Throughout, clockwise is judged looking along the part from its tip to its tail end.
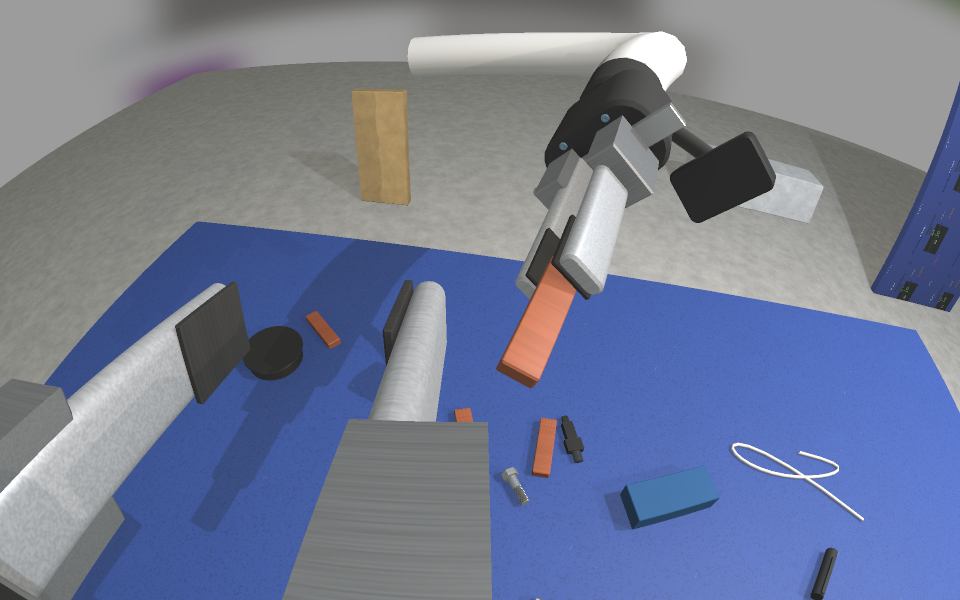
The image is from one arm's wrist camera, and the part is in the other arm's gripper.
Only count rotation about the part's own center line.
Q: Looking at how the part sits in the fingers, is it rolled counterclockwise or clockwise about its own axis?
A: Counterclockwise
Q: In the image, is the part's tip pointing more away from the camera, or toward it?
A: Toward
